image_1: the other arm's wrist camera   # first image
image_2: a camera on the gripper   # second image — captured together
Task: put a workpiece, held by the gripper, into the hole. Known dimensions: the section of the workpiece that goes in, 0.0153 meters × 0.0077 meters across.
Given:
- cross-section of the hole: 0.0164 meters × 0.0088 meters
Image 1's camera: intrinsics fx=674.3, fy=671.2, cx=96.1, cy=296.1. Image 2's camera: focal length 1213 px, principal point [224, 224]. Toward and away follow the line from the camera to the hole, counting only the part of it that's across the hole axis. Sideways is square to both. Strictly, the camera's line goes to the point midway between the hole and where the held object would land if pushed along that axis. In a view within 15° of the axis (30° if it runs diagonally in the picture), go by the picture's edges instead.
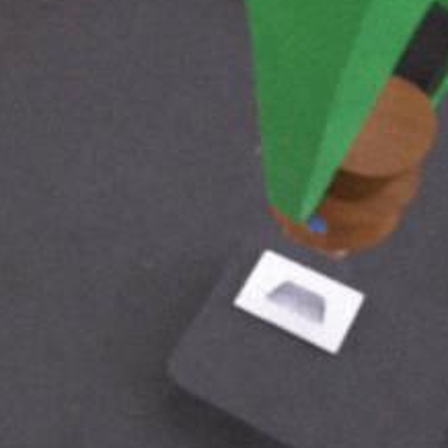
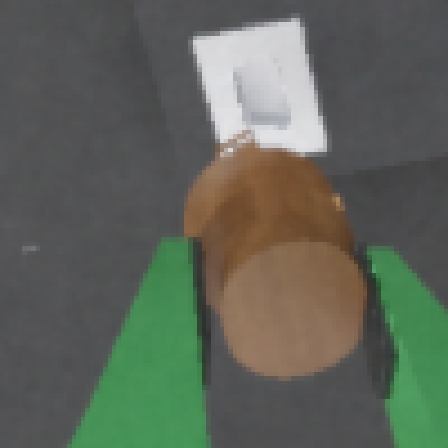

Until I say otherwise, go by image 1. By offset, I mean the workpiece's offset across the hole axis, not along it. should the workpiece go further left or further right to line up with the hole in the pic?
further right
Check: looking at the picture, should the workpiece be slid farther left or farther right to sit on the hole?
Farther right
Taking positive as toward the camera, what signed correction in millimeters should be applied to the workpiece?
+3 mm
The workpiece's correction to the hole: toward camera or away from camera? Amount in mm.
Toward camera, 3 mm.
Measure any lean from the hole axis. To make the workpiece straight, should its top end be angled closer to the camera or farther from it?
It should be angled farther from the camera.
